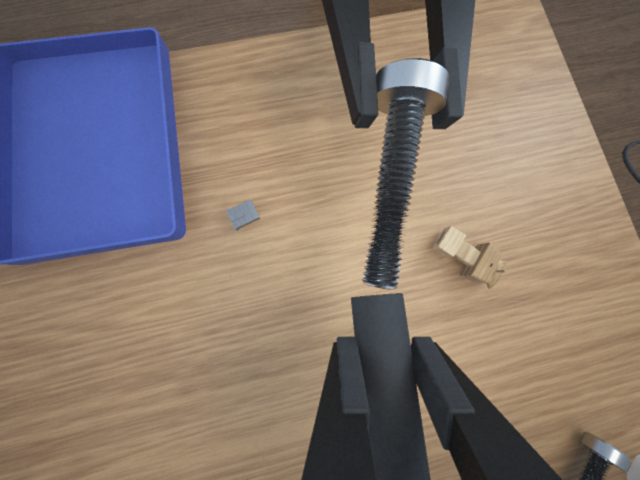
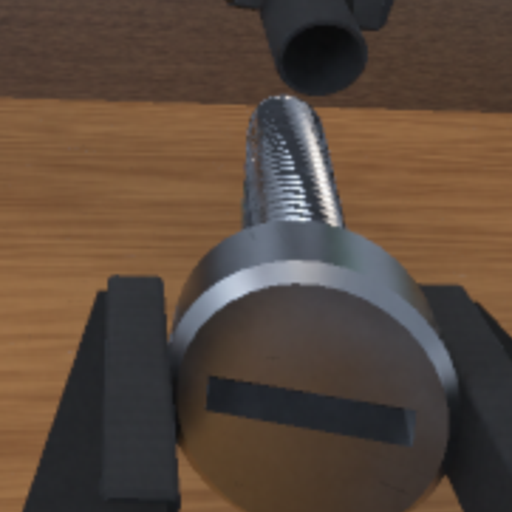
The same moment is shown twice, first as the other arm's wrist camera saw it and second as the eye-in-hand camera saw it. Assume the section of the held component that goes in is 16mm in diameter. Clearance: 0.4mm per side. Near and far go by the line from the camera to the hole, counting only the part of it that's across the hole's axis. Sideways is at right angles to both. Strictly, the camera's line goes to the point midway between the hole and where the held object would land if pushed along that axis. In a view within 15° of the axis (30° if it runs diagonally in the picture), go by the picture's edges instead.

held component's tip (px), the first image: (379, 284)
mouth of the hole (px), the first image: (376, 295)
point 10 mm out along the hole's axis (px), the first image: (373, 268)
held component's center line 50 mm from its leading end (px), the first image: (397, 170)
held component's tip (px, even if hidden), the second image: (284, 129)
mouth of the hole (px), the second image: (321, 59)
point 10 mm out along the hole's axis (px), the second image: (333, 86)
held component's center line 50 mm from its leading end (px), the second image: (293, 235)
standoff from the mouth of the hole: 5 mm
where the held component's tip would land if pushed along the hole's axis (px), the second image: (281, 116)
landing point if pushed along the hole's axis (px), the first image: (380, 295)
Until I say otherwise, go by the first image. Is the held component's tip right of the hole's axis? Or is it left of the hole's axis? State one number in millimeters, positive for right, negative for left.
2
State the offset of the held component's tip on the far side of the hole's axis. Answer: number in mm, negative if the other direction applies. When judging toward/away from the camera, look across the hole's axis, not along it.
16
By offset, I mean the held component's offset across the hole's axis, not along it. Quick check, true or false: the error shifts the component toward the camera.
False
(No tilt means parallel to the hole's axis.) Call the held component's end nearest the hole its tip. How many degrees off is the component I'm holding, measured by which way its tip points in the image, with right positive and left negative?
-16°
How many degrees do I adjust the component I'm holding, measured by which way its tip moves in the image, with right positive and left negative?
16°
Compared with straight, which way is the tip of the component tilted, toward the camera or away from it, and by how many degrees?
Away from the camera, 15°
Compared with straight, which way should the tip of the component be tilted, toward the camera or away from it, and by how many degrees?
Toward the camera, 15°
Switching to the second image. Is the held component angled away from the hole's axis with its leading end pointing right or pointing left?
right
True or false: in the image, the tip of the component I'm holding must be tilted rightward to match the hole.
False
